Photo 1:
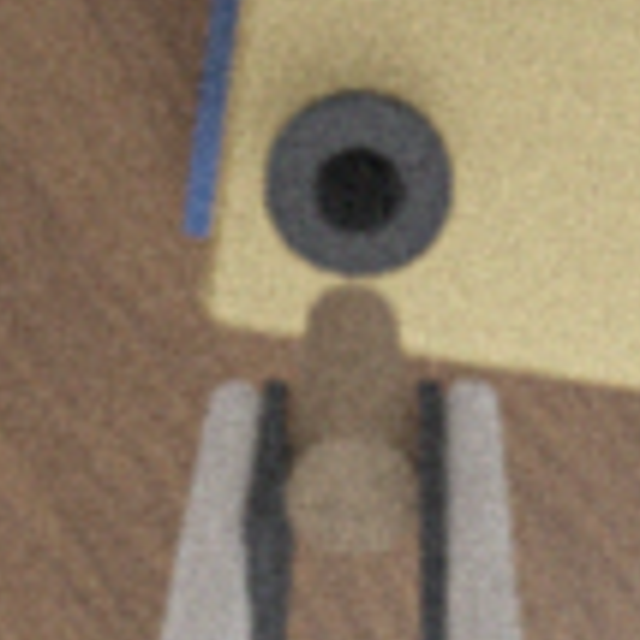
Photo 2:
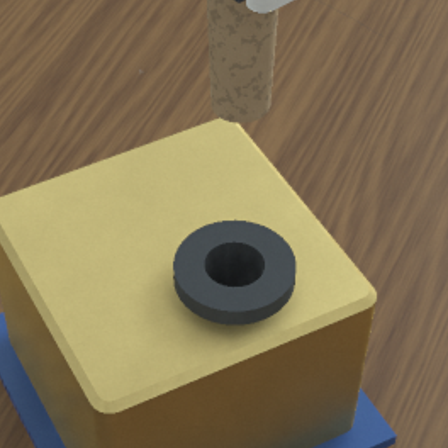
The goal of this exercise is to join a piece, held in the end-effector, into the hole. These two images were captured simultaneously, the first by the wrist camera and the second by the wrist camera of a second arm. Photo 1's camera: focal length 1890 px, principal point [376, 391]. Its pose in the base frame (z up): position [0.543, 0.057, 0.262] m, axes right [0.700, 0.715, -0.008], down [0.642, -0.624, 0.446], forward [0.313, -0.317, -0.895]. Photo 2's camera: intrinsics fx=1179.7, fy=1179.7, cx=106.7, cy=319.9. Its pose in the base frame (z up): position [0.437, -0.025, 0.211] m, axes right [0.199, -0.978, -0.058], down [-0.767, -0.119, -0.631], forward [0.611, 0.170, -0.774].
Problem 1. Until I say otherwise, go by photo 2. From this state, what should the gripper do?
It's lined up and straight, so push it straight in.
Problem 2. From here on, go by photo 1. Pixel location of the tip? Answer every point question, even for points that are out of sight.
[351, 326]
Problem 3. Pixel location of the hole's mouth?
[358, 191]
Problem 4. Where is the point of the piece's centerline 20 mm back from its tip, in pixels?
[352, 406]
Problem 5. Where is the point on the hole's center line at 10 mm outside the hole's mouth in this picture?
[357, 218]
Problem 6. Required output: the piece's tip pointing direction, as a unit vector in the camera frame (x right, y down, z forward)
[-0.02, -0.45, 0.89]
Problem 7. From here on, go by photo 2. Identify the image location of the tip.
[240, 103]
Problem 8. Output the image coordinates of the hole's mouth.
[234, 264]
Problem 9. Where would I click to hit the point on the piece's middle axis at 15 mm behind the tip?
[242, 34]
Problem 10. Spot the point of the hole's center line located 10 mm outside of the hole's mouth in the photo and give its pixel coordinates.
[235, 231]
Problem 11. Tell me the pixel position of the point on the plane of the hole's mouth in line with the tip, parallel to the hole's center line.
[234, 264]
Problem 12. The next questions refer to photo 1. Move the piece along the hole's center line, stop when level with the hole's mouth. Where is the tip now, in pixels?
[358, 191]
